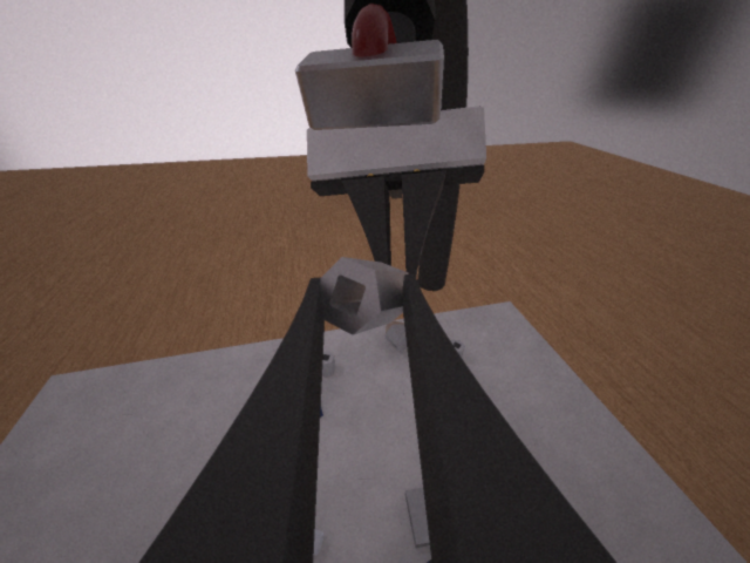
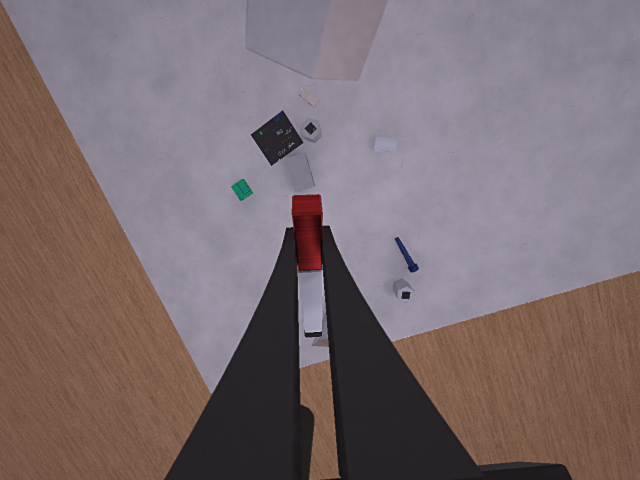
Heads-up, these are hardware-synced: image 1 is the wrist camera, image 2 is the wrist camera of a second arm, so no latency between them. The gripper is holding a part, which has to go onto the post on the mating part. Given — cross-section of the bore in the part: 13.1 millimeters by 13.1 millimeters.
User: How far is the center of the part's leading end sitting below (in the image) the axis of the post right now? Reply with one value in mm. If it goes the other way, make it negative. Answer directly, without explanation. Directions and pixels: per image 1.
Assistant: -5
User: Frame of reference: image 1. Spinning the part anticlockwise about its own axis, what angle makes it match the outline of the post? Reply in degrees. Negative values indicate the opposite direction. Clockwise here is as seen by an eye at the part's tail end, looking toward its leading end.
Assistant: 23
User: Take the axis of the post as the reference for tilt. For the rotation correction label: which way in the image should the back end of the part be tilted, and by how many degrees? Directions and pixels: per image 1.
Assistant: Right, 17°
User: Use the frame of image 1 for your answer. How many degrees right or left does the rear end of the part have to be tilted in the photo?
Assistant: 17° right.
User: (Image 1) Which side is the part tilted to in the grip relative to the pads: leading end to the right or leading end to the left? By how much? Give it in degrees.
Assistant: Right, 28°
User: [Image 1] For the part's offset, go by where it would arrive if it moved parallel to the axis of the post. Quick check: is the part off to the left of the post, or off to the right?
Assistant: It's off to the left.
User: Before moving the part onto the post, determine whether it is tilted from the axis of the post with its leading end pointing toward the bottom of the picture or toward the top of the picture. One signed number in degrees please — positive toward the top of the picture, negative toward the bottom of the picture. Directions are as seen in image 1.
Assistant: 1
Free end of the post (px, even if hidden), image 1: (396, 299)
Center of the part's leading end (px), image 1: (385, 292)
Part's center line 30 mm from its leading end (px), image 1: (356, 294)
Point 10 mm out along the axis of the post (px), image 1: (395, 300)
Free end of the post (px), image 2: (306, 203)
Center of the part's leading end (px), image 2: (301, 55)
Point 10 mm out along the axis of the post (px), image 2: (305, 183)
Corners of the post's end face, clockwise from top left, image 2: (293, 195), (318, 194), (320, 211), (293, 212)
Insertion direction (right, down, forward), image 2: [0.00, 0.64, 0.77]
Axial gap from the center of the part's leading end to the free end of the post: 53 mm
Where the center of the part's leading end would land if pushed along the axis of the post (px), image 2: (308, 212)
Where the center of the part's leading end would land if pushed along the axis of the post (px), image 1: (395, 291)
